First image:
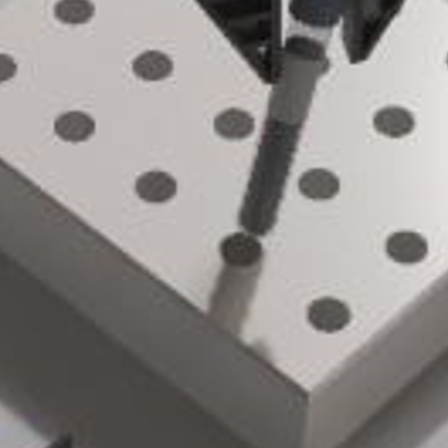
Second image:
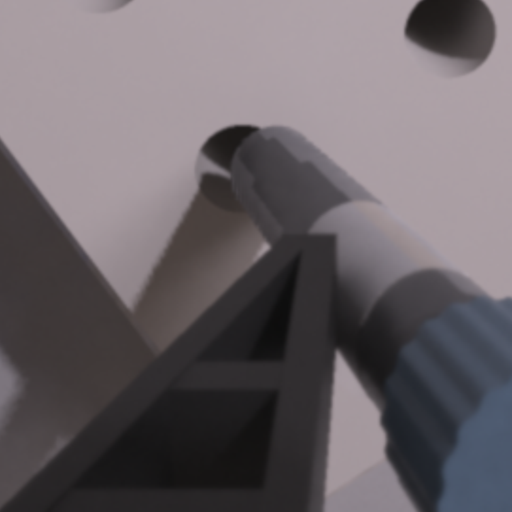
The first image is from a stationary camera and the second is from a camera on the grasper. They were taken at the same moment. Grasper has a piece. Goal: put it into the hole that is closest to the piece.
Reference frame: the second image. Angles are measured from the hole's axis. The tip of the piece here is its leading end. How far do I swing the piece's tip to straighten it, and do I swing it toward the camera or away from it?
11.8°, toward the camera
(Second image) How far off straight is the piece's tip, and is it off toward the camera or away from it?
11.8°, away from the camera
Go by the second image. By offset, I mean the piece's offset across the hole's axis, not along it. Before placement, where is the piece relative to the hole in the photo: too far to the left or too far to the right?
It's too far to the right.
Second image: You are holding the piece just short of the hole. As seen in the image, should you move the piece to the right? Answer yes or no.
No
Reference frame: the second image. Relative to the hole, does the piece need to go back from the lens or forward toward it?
Back from the lens, 2.1 mm.
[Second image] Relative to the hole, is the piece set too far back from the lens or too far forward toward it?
Too far forward toward the lens, 2.1 mm.
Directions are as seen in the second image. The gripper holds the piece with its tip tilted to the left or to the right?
The tip is tilted to the left.
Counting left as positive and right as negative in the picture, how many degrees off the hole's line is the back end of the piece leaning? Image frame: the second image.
-11.8°
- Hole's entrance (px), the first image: (240, 249)
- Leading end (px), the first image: (253, 228)
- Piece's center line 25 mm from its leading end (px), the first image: (281, 132)
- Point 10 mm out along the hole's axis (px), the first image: (242, 219)
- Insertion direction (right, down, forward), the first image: [0.01, 0.48, 0.88]
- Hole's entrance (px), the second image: (241, 168)
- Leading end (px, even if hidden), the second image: (272, 168)
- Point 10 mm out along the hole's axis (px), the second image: (235, 214)
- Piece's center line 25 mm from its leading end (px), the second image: (337, 242)
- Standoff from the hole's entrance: 4.1 mm
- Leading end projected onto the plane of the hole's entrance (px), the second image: (273, 151)
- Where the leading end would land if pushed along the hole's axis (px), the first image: (252, 240)
